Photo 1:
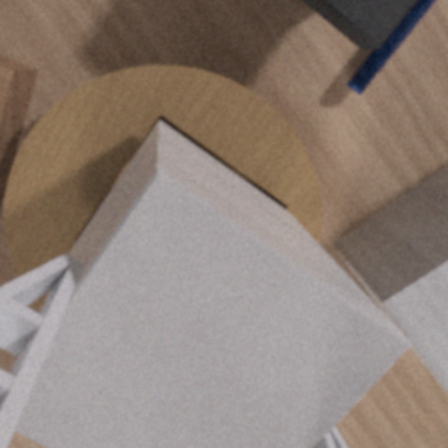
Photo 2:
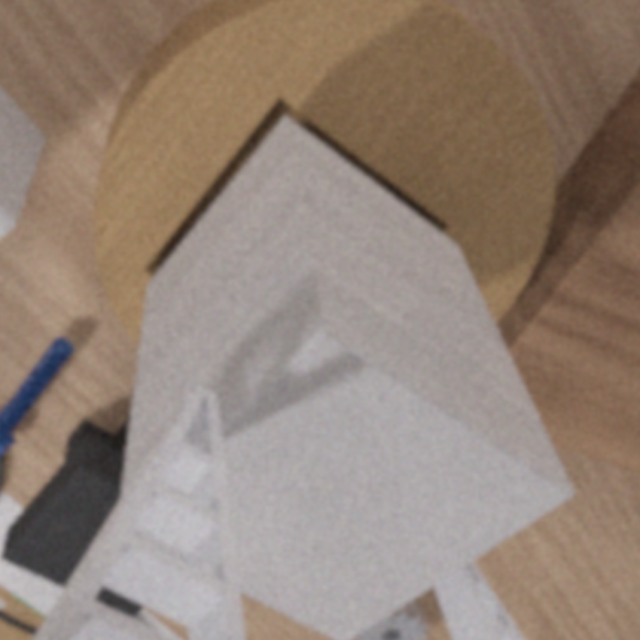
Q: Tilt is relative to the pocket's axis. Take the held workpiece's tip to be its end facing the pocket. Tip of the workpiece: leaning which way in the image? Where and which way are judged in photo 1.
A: Left
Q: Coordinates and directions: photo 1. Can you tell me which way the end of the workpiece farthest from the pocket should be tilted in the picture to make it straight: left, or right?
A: Left
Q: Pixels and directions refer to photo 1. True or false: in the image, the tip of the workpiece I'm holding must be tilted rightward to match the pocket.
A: True
